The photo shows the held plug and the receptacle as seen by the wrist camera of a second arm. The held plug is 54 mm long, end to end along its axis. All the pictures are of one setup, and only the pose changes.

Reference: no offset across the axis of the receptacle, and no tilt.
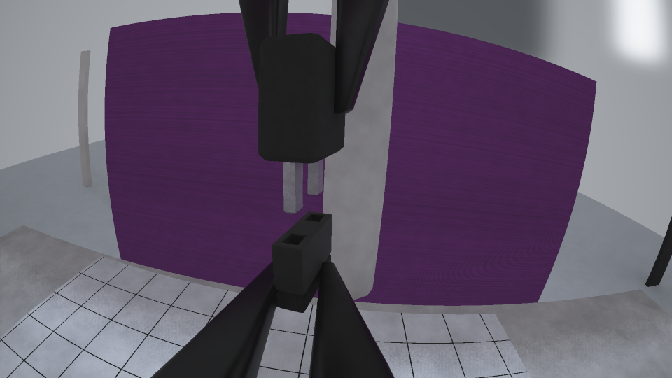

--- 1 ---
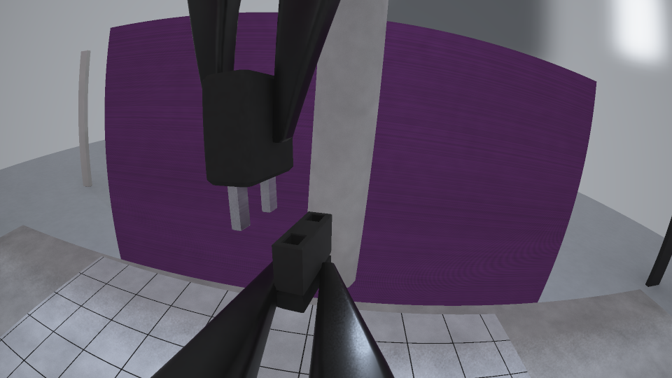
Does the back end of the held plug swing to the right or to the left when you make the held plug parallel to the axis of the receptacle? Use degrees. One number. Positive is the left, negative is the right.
-1.8

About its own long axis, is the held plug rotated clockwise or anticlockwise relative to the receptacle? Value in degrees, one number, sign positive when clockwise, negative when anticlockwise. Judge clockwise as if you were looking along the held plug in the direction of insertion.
1.5

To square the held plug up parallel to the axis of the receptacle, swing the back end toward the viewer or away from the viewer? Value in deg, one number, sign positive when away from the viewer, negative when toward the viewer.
-1.5

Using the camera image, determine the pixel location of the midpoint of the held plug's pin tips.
(256, 218)

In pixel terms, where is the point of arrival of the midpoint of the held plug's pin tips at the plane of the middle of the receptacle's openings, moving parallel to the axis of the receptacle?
(256, 219)

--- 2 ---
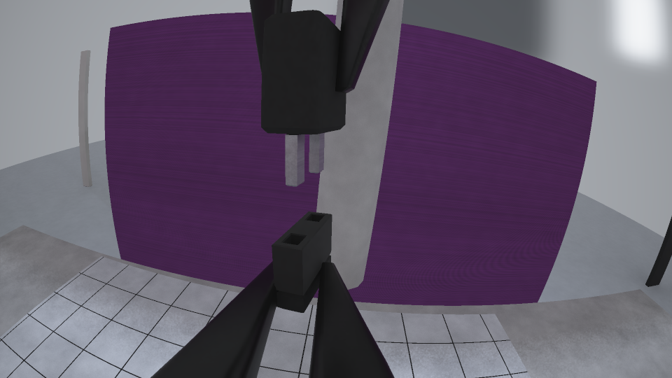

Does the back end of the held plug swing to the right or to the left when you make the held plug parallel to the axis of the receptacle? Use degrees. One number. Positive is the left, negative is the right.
0.0

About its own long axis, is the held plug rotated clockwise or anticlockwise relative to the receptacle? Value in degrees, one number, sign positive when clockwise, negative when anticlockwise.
0.0

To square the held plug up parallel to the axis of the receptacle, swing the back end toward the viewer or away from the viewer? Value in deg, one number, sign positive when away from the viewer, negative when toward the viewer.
0.0

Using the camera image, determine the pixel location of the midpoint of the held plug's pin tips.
(306, 177)

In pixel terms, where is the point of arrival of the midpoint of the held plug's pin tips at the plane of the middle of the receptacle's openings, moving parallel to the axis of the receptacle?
(306, 224)

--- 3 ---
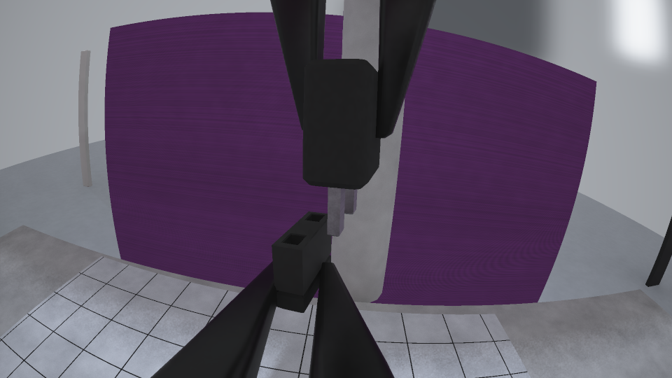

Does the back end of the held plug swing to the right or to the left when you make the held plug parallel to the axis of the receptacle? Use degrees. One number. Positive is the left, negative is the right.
0.0

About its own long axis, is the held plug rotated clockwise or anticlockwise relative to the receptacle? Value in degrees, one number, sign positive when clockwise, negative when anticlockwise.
0.0

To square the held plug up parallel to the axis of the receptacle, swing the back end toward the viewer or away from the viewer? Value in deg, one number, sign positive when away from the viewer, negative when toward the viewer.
0.0

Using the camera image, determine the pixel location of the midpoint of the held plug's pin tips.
(343, 221)

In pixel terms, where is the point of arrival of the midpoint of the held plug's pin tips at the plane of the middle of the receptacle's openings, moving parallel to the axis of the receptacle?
(343, 228)

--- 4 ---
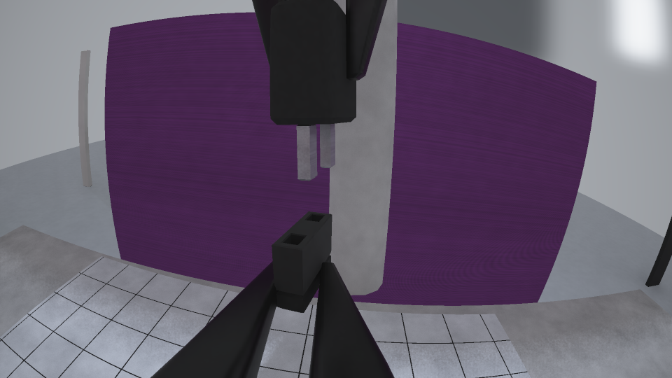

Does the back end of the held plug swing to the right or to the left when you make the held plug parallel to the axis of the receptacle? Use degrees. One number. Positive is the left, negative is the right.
-2.0

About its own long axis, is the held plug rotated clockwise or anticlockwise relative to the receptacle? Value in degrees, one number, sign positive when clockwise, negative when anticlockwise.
0.0

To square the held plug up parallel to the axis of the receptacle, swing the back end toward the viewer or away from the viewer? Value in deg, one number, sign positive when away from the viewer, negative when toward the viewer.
-0.8

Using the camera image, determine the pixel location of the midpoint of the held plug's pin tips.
(318, 172)

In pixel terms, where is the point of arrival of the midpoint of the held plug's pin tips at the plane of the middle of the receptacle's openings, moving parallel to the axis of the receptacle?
(318, 229)

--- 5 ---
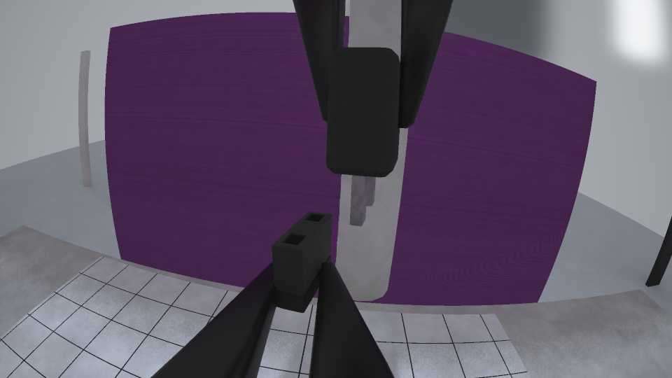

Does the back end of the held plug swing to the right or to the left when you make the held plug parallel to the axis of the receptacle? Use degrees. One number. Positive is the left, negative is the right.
0.2

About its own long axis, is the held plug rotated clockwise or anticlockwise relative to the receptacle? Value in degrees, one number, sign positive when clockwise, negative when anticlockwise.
0.0

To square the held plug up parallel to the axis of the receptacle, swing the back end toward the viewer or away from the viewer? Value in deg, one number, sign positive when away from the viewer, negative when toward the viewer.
-0.8

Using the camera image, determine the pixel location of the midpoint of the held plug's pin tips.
(363, 212)

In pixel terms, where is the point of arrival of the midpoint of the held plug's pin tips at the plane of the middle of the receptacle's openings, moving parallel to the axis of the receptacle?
(362, 229)

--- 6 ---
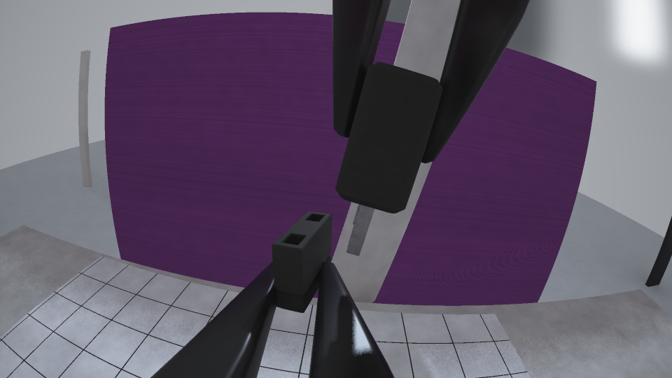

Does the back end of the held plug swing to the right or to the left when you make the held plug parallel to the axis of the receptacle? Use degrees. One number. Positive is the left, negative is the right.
12.8

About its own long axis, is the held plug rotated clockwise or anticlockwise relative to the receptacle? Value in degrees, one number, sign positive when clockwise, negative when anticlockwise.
-6.9

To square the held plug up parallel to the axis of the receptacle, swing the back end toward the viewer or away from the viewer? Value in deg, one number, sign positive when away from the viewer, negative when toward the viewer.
3.0

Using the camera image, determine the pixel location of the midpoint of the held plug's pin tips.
(356, 235)

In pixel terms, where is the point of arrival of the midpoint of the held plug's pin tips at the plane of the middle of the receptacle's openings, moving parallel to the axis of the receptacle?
(355, 237)

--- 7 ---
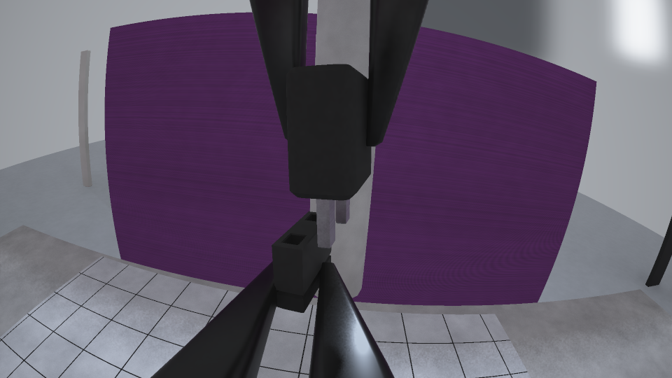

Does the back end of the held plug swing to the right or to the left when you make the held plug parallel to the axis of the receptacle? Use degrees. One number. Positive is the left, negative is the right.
-2.3

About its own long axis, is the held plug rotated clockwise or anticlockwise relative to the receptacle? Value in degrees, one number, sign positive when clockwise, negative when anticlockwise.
0.0

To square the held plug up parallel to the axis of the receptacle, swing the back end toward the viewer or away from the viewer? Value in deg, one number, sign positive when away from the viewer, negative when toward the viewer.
-0.6

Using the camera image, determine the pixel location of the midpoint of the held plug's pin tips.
(335, 232)

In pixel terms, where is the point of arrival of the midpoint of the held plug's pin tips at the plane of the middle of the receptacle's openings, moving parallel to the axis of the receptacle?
(335, 232)
